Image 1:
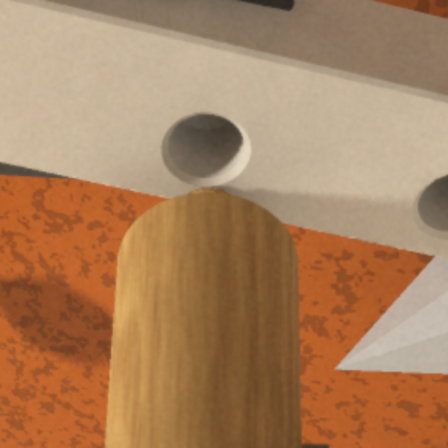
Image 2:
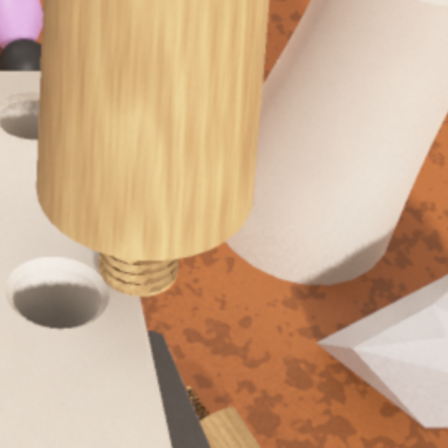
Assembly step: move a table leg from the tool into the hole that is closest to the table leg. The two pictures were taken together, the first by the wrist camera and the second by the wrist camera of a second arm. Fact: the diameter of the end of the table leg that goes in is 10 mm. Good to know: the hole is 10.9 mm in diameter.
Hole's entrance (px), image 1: (205, 150)
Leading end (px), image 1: (208, 213)
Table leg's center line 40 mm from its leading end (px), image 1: (203, 403)
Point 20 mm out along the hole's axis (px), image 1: (204, 241)
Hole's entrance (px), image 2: (57, 291)
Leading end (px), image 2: (138, 270)
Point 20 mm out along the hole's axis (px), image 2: (68, 161)
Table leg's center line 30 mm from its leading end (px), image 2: (149, 70)
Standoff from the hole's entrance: 0.5 mm
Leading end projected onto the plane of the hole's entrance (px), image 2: (137, 273)
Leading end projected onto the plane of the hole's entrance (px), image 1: (208, 211)
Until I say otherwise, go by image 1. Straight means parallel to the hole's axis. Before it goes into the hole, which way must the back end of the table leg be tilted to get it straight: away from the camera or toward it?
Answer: The back end must be tilted 4.1° away from the camera.
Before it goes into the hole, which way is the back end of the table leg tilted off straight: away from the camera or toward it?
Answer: The back end is tilted 4.1° toward the camera.
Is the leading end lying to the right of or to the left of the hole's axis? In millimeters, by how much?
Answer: Right, 0.6 mm
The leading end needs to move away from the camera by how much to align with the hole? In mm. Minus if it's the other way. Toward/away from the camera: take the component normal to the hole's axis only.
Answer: -10.9
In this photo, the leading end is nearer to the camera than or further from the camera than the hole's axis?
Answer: Further
